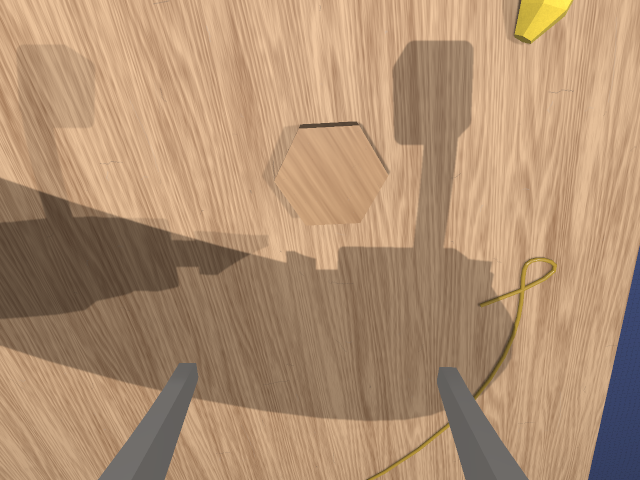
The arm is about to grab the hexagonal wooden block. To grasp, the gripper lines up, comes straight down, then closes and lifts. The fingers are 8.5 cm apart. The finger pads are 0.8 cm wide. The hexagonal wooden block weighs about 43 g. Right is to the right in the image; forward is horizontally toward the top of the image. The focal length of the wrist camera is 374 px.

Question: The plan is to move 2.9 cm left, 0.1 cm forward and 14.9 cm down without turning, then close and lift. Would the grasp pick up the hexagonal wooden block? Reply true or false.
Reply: false

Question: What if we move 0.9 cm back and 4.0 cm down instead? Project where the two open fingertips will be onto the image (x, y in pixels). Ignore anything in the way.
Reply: [226, 322] and [411, 325]

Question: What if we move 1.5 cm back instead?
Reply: [202, 401] and [432, 404]

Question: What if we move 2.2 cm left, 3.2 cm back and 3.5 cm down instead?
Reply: [182, 366] and [361, 369]

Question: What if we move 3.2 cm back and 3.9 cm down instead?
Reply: [231, 360] and [406, 363]

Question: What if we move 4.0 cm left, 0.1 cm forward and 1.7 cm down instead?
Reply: [110, 335] and [325, 339]

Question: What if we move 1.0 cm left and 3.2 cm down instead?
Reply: [197, 315] and [394, 318]

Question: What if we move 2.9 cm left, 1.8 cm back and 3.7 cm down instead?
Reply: [165, 340] and [348, 343]

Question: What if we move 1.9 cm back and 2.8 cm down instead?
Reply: [222, 356] and [414, 360]
